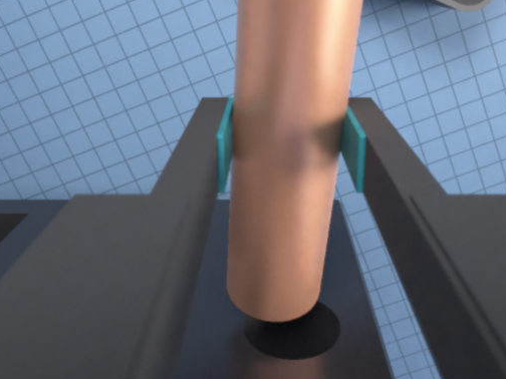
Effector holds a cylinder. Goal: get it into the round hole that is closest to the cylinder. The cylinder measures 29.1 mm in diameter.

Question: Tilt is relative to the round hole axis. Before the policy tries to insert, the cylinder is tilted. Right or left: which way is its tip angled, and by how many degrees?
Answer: Left, 4 degrees

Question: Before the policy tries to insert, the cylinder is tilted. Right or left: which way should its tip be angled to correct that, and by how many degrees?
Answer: Right, 4 degrees

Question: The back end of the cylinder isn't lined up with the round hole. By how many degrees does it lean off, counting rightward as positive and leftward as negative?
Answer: +4°

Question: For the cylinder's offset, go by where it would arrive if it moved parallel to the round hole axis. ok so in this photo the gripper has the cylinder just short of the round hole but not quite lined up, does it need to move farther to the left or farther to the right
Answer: farther to the right

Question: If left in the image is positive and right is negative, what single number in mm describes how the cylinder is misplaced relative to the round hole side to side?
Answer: +5.8 mm

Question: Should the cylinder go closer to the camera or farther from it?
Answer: Closer

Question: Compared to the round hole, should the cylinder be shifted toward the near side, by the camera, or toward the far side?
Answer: Toward the near side, 6.6 mm.

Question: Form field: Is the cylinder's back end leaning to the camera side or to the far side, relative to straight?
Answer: The back end leans 12° to the camera side.
